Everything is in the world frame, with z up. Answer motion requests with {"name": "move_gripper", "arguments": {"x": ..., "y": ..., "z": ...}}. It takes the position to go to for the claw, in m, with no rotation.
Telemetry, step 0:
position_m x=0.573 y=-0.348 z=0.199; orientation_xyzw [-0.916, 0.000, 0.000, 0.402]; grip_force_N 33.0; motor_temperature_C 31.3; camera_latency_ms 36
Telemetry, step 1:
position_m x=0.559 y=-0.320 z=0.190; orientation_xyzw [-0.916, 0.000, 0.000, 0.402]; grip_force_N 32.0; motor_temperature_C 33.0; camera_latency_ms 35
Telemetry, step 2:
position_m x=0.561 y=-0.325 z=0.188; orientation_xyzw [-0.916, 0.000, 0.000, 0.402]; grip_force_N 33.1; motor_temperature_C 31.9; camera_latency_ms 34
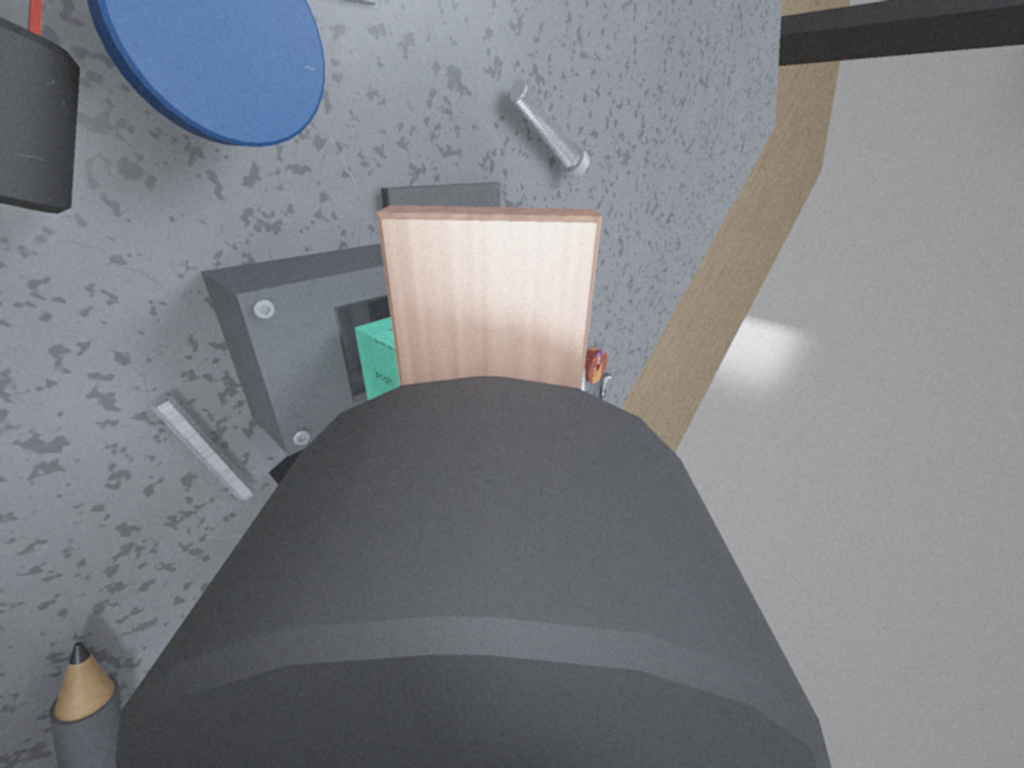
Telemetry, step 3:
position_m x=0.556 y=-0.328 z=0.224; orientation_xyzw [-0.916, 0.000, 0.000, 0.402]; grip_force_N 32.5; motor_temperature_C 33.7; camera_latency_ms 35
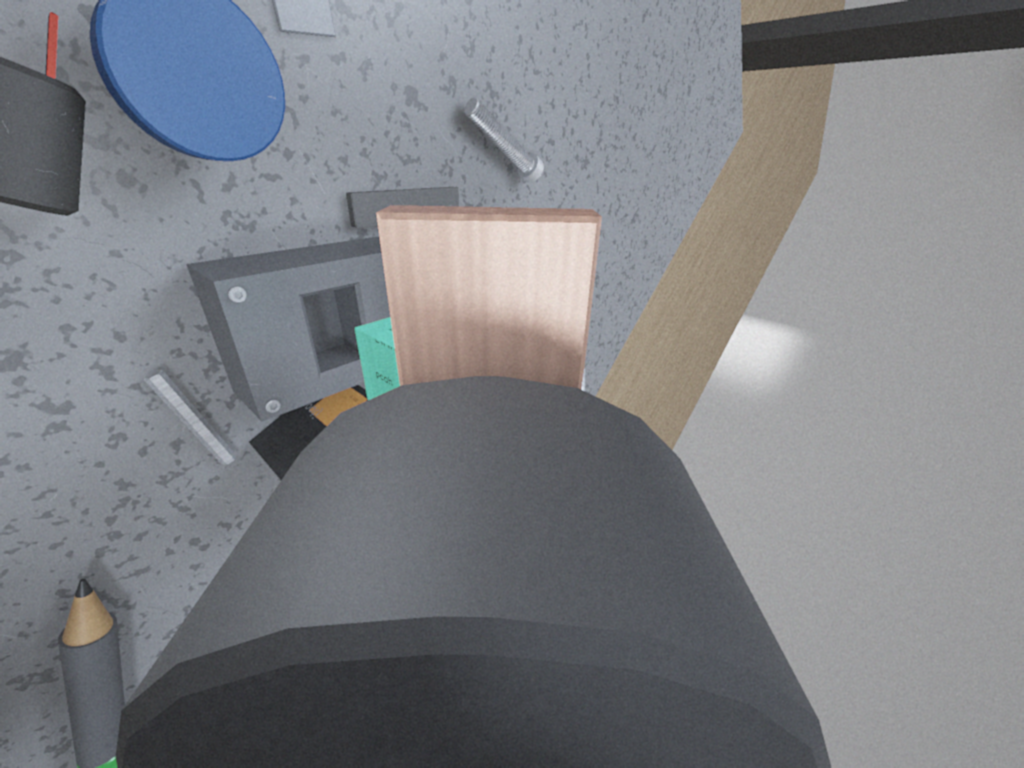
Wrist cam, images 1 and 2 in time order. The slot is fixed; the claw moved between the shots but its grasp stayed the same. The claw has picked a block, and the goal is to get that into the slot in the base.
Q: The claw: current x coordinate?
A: 0.556 m
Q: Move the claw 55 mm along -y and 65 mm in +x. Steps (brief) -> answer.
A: Now at x=0.556 y=-0.328 z=0.224
Move by x=0.065 y=-0.055 z=0.000
x: 0.556 + 0.065 = 0.621
y: -0.328 - 0.055 = -0.383
z: 0.224 + 0.000 = 0.224
=> {"name": "move_gripper", "arguments": {"x": 0.621, "y": -0.383, "z": 0.224}}
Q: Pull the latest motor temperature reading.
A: 33.7 C
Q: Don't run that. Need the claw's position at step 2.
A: x=0.561 y=-0.325 z=0.188
